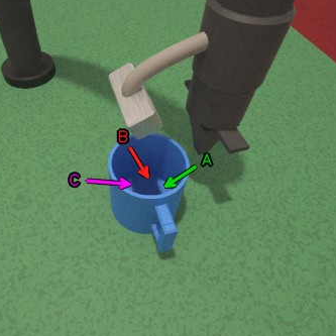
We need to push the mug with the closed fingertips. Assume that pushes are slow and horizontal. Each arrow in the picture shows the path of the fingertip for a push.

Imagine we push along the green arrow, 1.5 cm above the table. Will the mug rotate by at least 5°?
No

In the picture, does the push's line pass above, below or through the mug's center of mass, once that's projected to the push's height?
Through it

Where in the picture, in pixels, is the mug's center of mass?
[147, 191]

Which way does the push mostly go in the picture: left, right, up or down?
left
